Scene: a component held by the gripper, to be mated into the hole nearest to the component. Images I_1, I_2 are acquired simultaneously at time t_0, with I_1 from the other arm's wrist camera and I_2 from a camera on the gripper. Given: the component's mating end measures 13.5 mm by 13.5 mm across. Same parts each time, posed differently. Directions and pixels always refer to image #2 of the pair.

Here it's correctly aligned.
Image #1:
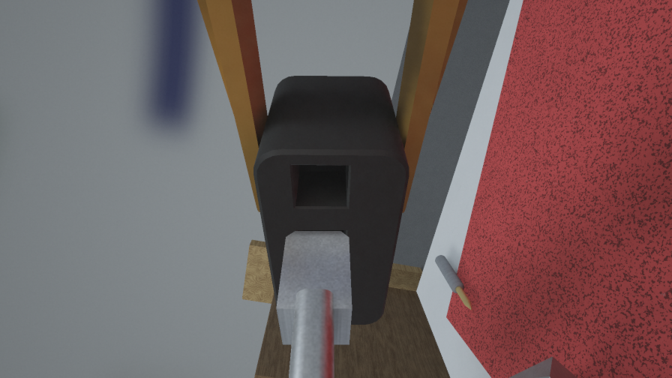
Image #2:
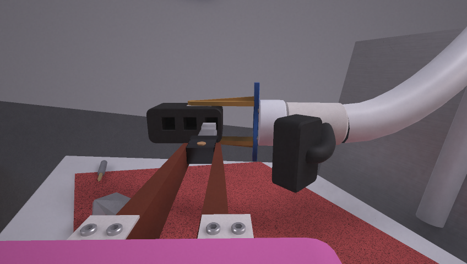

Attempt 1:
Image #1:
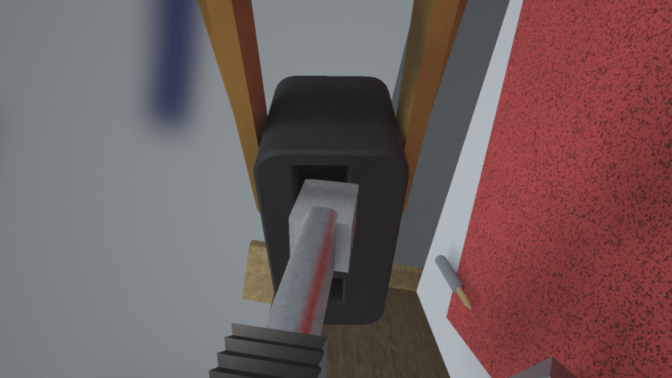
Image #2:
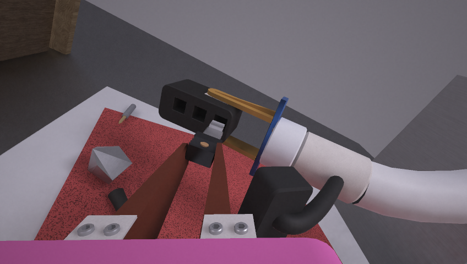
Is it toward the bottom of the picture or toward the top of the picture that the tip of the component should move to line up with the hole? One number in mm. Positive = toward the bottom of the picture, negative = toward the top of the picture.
-3.2
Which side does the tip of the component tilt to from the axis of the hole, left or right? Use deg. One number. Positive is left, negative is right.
+12
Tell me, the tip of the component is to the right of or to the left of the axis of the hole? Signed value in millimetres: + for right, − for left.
-0.9
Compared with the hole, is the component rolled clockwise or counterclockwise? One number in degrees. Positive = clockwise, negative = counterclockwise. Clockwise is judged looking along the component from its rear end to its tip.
+1
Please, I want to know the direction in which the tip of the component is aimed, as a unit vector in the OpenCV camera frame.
[0.09, -0.28, 0.96]

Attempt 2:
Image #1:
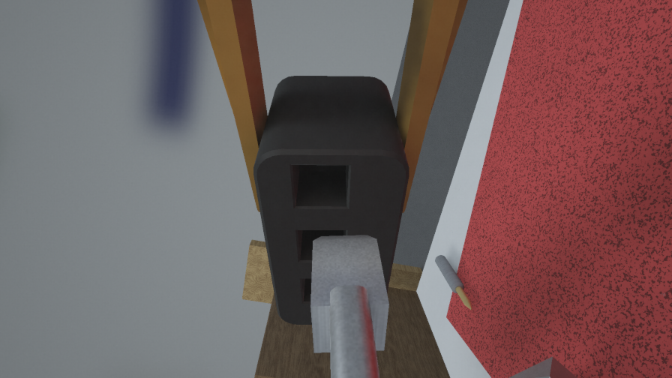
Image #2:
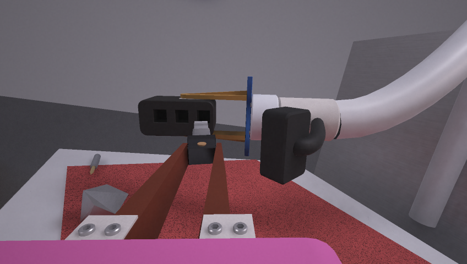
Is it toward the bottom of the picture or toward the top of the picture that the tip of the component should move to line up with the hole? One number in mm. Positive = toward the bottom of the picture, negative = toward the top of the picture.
-5.9
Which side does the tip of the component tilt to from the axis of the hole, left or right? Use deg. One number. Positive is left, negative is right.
+7
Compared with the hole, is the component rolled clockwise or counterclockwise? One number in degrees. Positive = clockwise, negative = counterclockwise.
-1
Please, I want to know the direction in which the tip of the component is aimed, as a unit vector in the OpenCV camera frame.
[-0.15, -0.29, 0.95]

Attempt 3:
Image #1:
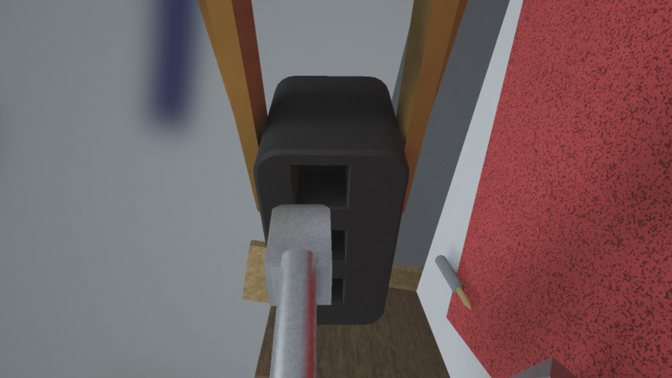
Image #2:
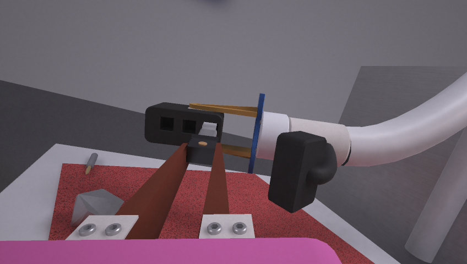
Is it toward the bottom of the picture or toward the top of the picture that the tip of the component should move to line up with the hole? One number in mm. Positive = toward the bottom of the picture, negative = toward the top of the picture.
+4.3
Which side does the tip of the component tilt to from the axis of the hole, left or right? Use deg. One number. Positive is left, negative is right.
+1
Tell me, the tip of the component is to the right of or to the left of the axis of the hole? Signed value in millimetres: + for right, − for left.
+0.1
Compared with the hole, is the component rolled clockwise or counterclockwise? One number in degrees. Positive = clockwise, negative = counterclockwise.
+1
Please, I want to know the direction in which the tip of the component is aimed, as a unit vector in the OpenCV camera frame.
[-0.02, -0.26, 0.96]

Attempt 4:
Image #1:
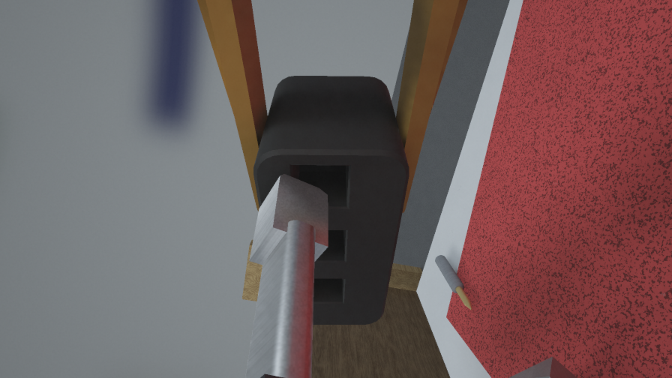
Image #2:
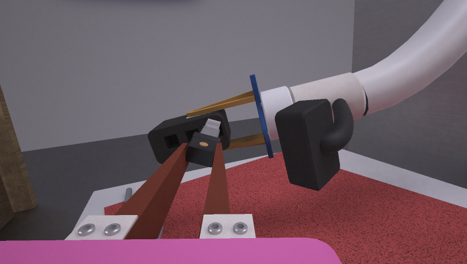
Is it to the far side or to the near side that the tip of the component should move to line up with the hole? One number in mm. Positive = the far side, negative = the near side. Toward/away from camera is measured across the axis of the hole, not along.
+6.2
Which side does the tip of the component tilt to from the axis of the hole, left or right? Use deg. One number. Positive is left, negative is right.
-1
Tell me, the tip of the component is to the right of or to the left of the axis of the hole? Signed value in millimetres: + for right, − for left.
-3.7
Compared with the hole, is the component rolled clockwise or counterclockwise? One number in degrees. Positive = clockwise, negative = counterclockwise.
+30
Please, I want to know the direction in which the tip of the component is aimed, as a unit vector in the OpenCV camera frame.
[0.03, -0.31, 0.95]

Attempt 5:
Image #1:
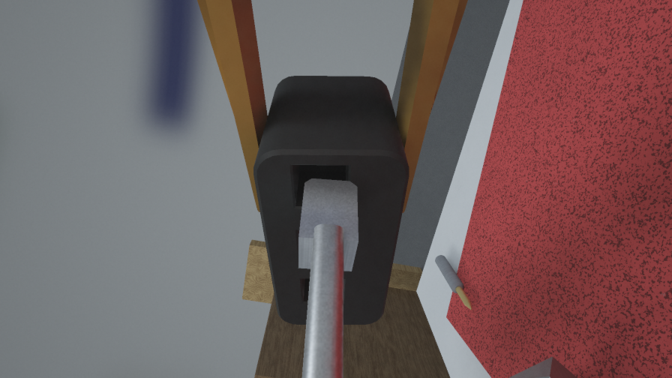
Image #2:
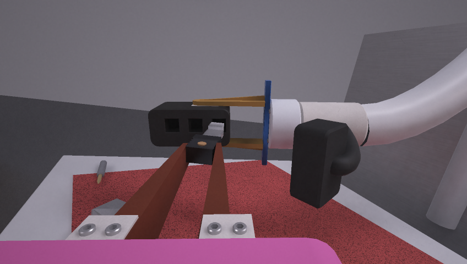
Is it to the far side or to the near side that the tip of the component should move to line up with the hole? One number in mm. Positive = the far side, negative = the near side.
-2.5
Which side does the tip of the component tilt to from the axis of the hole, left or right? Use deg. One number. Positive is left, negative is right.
-7
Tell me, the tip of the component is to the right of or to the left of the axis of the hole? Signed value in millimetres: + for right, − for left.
-0.4
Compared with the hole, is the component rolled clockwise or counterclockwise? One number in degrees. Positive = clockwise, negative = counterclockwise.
+4
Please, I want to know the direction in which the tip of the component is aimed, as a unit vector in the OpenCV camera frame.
[0.10, -0.26, 0.96]
